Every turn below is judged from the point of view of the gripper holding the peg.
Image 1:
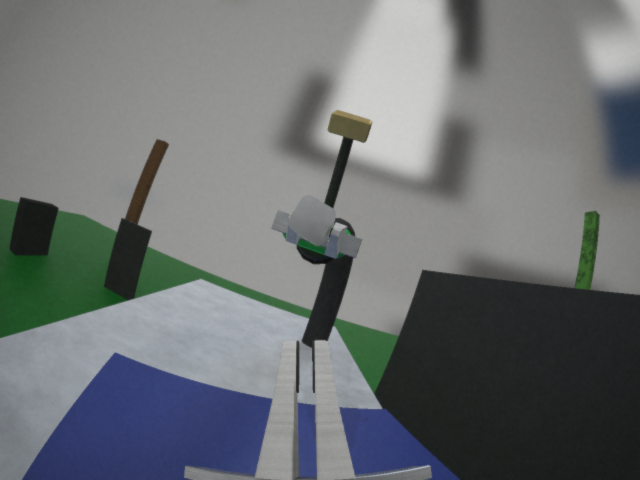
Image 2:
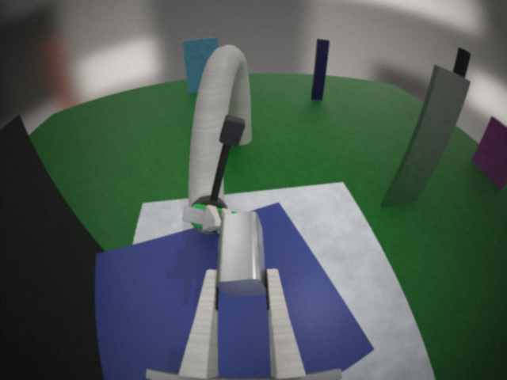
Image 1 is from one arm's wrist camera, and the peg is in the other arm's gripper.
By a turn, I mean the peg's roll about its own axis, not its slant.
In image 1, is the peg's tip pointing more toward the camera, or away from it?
Toward
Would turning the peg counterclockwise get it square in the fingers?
No
